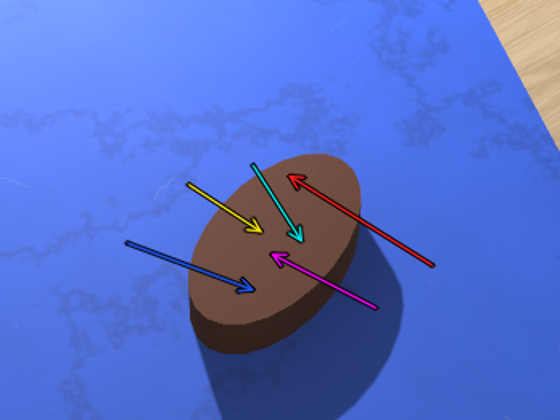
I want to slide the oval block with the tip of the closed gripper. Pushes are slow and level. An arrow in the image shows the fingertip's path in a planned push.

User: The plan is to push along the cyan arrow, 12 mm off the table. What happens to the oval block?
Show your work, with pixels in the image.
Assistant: The push goes from (253, 165) to (301, 240).
In the image, it goes mostly down.
The center of mass is at (276, 251).
The push's line passes right of the center of mass.
Pushing down, right of the center of mass, turns it clockwise.
Answer: It slides, and turns clockwise by about 20° (seen from above).
